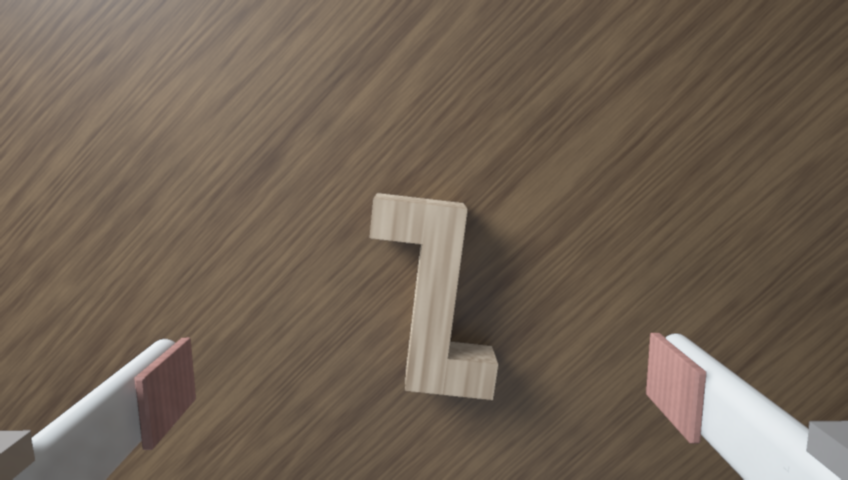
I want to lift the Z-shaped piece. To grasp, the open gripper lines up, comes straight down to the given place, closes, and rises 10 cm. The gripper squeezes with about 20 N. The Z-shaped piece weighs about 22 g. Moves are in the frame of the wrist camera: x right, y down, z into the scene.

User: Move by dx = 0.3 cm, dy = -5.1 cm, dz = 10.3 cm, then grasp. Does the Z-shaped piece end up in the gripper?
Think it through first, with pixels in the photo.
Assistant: Open fingertips: (307, 187) and (553, 185)
Their height above the table: 0.3 cm
Way in: clear.
The fingers overlap it by 1.7 cm from their tips.
They meet a corner or a slope.
That's too steep for friction to hold.
Answer: No

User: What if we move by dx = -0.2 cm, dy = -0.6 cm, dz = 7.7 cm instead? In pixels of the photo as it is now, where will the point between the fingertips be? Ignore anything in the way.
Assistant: (416, 301)

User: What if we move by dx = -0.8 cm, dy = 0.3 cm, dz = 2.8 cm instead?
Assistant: (393, 355)
